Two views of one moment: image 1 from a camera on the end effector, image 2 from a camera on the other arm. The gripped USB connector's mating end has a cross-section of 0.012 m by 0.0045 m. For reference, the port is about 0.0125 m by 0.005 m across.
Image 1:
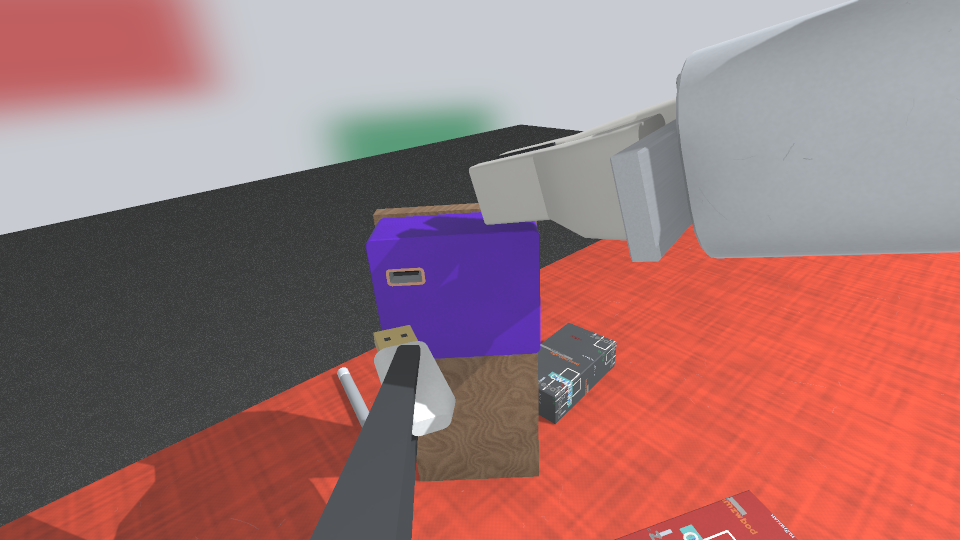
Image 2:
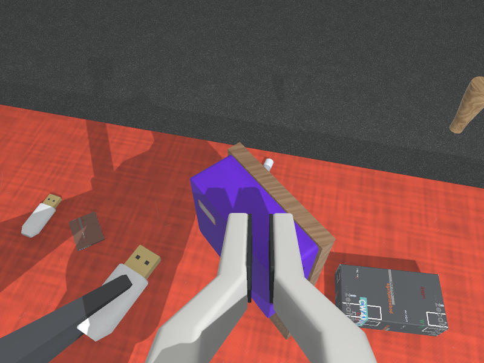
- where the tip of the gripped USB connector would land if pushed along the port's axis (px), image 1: (406,286)
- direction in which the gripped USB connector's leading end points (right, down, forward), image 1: [-0.38, -0.39, 0.84]
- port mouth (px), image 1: (405,277)
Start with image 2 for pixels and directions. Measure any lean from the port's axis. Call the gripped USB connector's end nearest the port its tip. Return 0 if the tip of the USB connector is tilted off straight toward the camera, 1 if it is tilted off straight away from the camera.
1
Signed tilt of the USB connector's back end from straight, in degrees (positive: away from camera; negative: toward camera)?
-11°
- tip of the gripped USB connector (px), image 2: (150,252)
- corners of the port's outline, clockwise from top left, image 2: (199,201), (213,218), (214,223), (200,206)
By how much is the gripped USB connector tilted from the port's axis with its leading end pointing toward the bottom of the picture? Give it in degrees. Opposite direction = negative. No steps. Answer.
-20
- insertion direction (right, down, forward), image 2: [0.80, -0.49, 0.35]
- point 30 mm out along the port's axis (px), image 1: (392,319)
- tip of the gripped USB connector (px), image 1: (392,334)
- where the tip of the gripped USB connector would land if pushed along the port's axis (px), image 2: (207,216)
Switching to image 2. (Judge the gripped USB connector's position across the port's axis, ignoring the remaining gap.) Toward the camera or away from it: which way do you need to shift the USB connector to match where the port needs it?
Toward
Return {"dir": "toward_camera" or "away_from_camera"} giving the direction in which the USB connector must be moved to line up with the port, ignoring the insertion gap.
{"dir": "toward_camera"}
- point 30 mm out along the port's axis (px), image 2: (154,245)
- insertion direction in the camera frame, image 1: [0.00, -0.44, 0.90]
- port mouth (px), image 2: (206,212)
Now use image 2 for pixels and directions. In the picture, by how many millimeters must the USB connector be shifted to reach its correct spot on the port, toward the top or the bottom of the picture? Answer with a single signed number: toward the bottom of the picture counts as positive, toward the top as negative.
-2 mm
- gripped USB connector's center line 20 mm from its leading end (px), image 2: (123,287)
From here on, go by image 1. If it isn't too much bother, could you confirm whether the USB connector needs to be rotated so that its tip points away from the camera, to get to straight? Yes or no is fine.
No
